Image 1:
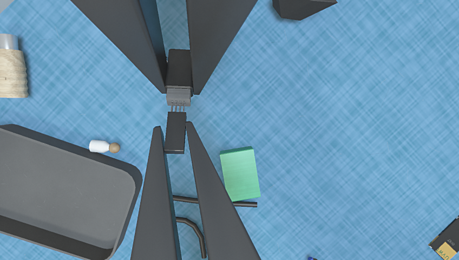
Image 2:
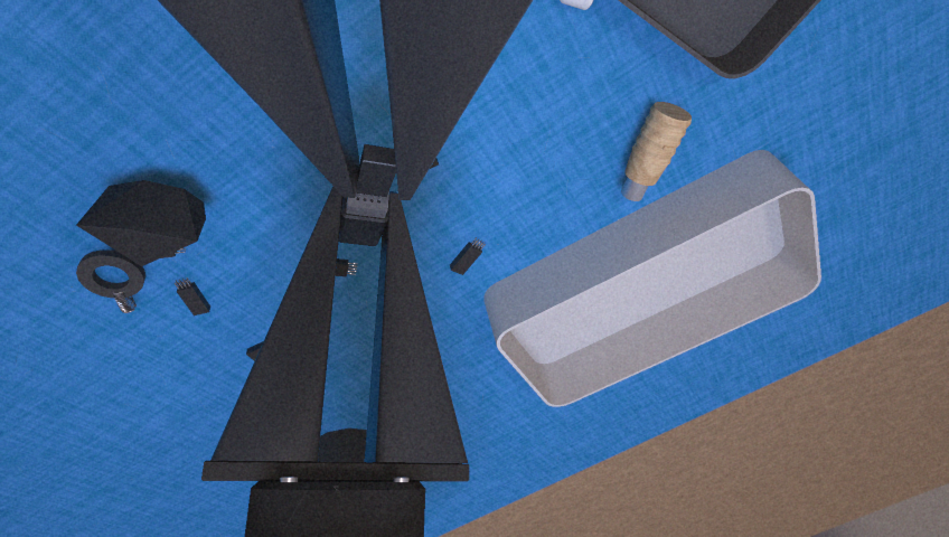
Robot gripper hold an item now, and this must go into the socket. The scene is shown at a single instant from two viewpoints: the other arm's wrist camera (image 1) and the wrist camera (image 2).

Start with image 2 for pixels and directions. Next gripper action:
It's lined up and straight, so guide it straight in.
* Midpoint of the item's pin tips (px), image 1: [178, 105]
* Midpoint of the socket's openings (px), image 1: [178, 102]
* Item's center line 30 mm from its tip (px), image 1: [174, 149]
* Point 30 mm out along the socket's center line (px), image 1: [175, 145]
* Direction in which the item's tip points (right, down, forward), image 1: [-0.01, -0.91, 0.42]
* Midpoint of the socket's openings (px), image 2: [368, 196]
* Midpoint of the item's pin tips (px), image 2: [369, 194]
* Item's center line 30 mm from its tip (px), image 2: [380, 157]
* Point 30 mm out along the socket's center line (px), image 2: [379, 160]
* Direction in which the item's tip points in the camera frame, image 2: [-0.29, 0.27, 0.92]
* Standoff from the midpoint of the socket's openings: 2.2 mm
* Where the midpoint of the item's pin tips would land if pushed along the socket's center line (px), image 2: [368, 196]
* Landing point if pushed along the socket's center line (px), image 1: [178, 102]

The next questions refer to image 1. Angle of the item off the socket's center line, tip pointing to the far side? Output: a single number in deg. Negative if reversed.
0

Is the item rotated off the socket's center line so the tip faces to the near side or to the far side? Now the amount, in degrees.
0°
